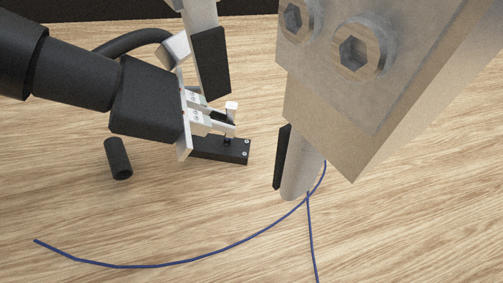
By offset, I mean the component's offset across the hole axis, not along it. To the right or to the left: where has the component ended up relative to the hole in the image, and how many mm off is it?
To the right, 4 mm

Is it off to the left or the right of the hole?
right
